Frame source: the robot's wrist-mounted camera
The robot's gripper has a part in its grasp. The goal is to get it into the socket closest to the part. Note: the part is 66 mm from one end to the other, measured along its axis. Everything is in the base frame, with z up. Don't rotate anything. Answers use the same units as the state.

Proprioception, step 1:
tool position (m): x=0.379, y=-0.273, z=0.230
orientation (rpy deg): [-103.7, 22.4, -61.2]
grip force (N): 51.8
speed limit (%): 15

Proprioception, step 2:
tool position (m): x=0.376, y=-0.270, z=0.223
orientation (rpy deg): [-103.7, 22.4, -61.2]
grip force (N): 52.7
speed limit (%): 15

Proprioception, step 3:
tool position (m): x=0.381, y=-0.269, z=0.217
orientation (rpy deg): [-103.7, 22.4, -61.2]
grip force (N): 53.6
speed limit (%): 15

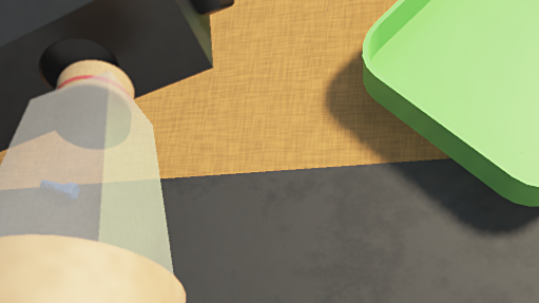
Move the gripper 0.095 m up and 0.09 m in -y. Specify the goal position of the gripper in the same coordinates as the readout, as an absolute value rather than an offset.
x=0.381, y=-0.359, z=0.312
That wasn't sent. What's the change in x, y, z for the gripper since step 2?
x=0.005, y=0.001, z=-0.006
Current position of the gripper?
x=0.381, y=-0.269, z=0.217
